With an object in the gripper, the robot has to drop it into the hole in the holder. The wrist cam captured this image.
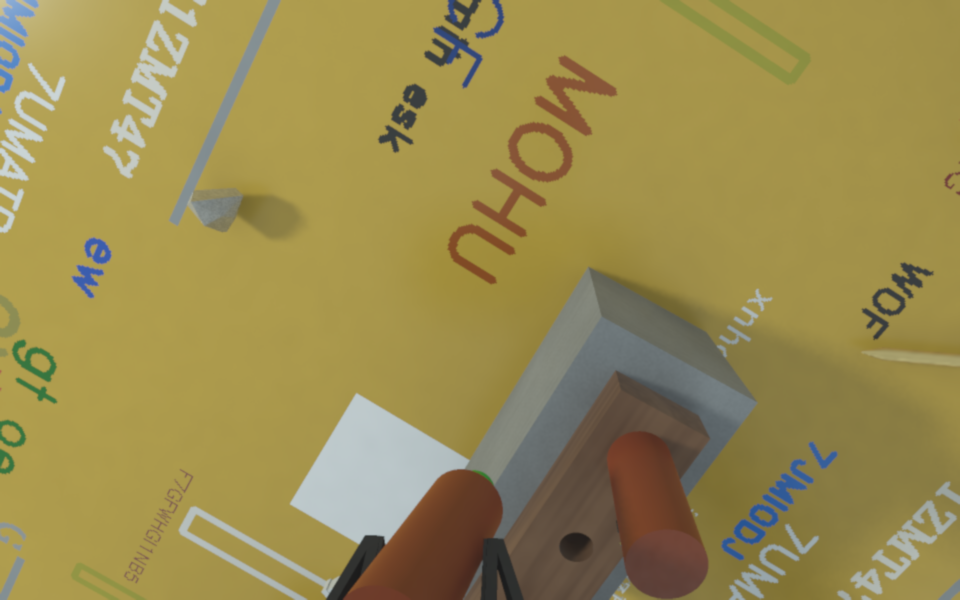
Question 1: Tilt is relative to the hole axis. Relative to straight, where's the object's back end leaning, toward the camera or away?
It's leaning toward the camera.
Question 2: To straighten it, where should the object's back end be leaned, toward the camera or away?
It should be leaned away from the camera.
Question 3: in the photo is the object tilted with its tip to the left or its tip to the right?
right
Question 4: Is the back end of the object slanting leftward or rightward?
It slants leftward.
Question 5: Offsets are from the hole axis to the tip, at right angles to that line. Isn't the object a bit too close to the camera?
Yes
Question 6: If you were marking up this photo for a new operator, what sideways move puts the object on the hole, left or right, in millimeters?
Right, 21.5 mm
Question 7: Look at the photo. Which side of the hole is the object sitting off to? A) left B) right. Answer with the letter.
A
